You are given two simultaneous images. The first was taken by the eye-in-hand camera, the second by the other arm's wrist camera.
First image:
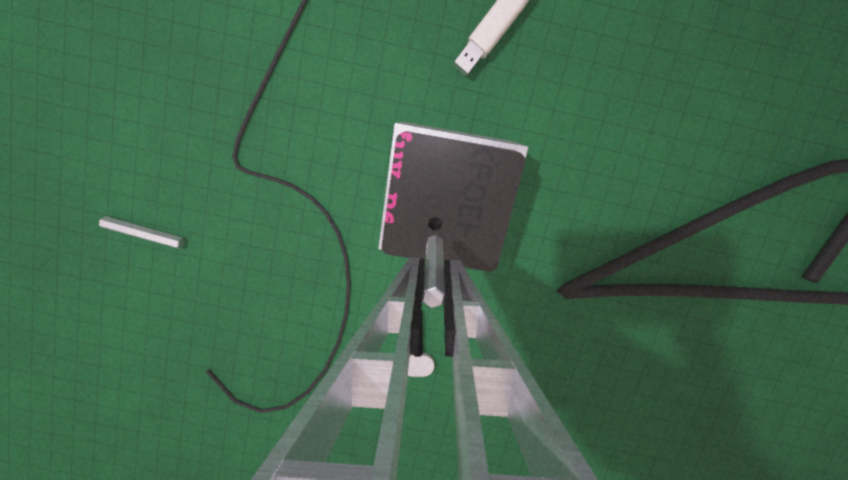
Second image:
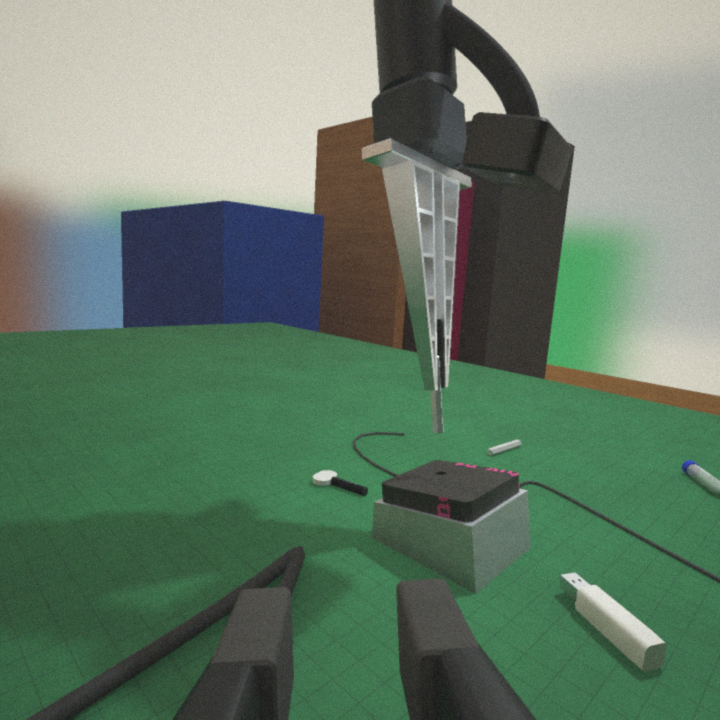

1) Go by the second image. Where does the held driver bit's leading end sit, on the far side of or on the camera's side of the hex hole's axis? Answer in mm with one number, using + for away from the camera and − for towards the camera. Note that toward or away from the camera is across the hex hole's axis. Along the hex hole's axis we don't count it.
0
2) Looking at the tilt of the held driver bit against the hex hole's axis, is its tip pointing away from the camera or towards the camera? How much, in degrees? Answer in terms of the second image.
0°
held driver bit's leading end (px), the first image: (434, 242)
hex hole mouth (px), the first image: (435, 223)
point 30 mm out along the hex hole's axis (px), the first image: (434, 249)
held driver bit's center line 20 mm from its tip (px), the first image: (434, 264)
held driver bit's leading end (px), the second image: (438, 432)
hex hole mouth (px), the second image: (441, 473)
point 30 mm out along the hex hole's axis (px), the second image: (437, 419)
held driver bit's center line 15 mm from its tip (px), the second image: (436, 405)
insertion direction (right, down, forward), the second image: [0.07, 1.00, 0.05]
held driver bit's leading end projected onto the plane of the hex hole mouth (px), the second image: (440, 473)
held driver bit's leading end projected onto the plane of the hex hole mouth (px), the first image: (435, 224)
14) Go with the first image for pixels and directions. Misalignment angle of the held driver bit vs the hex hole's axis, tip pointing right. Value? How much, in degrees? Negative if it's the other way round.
0
